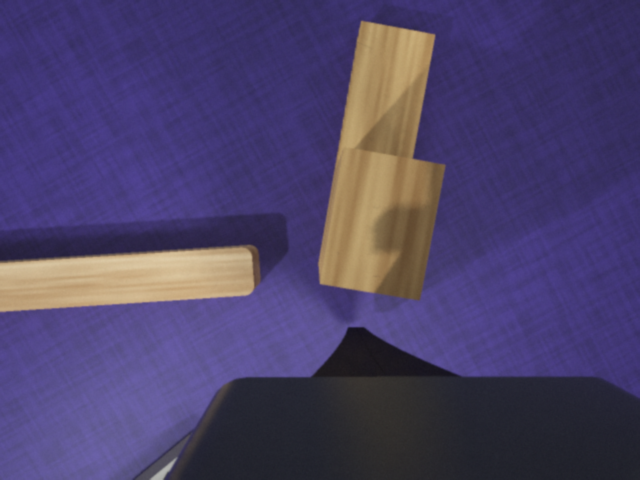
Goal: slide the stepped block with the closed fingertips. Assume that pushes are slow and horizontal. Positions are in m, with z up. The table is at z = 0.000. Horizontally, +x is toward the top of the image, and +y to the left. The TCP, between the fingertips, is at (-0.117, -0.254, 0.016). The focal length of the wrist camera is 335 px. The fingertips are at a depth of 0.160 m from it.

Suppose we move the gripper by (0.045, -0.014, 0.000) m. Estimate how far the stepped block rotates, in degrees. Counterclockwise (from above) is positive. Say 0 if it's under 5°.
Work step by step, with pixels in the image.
The push goes from (355, 337) to (386, 242).
In the image, it goes mostly up.
The center of mass is at (372, 190).
The push's line passes right of the center of mass.
Pushing up, right of the center of mass, turns it counterclockwise.
Answer: 11
